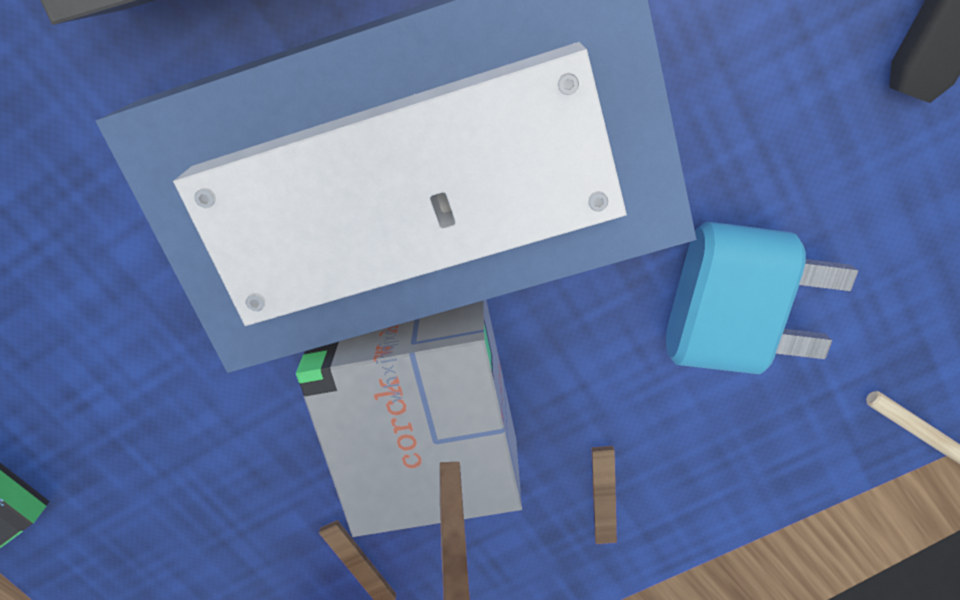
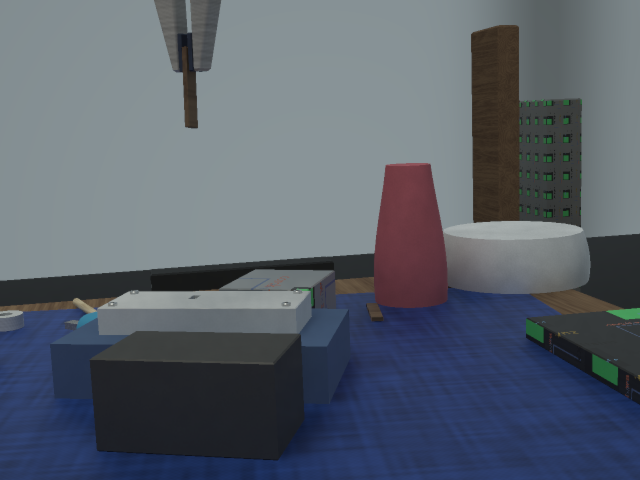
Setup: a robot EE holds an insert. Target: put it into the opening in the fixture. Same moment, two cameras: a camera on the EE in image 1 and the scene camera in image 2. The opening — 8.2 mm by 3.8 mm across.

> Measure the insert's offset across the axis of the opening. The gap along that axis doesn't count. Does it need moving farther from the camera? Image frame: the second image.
No.
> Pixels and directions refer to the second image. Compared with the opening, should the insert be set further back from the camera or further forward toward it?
Further forward
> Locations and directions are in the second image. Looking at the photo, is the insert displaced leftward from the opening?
No
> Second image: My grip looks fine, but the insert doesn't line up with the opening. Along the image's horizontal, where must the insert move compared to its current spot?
To the left of it.
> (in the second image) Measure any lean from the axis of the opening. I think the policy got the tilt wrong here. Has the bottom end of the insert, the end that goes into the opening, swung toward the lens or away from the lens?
toward
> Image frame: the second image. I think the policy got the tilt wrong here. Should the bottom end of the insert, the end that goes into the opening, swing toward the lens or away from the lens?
away
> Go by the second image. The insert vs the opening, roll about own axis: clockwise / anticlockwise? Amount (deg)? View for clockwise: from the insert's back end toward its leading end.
clockwise, 18°
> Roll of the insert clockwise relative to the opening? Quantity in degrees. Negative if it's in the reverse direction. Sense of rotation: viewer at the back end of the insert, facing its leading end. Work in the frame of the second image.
18
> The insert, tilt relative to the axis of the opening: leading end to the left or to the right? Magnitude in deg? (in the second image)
left, 1°
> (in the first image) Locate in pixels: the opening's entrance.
(442, 210)
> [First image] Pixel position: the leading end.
(449, 479)
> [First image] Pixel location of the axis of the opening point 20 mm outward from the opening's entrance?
(439, 242)
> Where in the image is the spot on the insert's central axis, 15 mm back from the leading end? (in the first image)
(454, 570)
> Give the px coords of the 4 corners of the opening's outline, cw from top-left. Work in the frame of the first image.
(429, 196), (445, 191), (456, 224), (440, 229)
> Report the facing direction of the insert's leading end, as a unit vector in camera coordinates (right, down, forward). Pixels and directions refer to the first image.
[-0.07, -0.54, 0.84]
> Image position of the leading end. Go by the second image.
(191, 127)
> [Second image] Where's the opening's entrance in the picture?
(194, 296)
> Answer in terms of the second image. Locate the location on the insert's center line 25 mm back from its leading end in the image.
(189, 76)
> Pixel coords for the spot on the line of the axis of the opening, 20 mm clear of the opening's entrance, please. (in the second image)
(192, 256)
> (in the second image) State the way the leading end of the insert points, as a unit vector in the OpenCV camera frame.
[0.04, 1.00, 0.00]
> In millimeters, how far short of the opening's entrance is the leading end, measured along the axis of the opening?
82 mm
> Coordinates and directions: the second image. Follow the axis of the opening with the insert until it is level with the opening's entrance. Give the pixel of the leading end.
(201, 291)
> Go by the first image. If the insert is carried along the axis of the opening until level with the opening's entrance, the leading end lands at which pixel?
(459, 256)
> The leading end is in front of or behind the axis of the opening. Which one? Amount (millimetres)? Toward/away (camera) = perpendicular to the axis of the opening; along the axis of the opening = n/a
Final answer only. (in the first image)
behind, 11 mm
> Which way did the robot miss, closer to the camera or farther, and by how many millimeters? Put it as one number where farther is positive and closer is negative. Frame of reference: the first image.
+11 mm
